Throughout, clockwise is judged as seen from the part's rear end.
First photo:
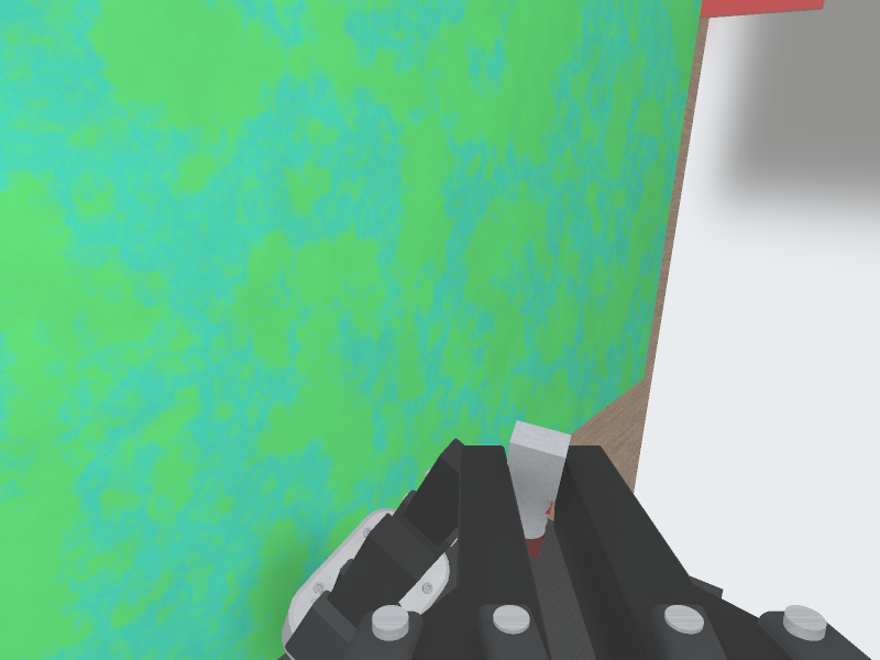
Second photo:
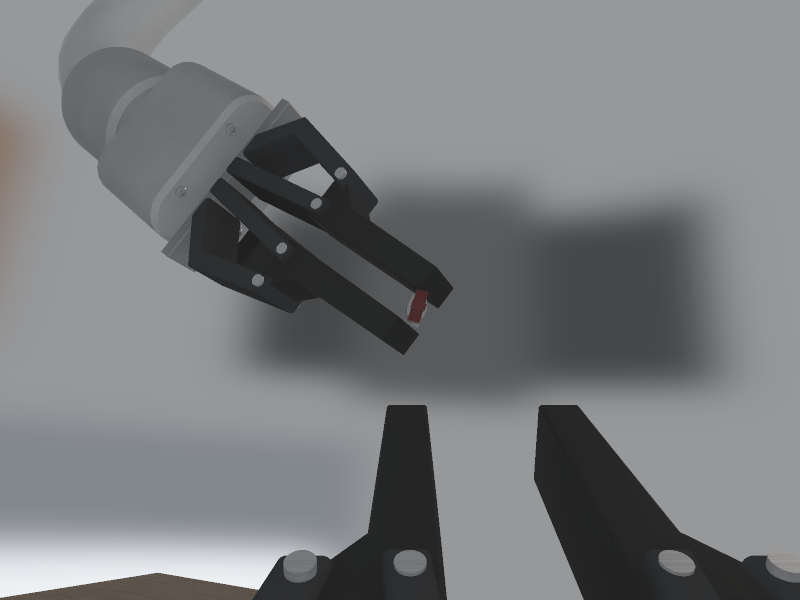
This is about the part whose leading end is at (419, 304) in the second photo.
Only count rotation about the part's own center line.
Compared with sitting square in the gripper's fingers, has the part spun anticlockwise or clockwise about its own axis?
Clockwise
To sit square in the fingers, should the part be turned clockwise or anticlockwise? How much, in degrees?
Anticlockwise, 19.4 degrees
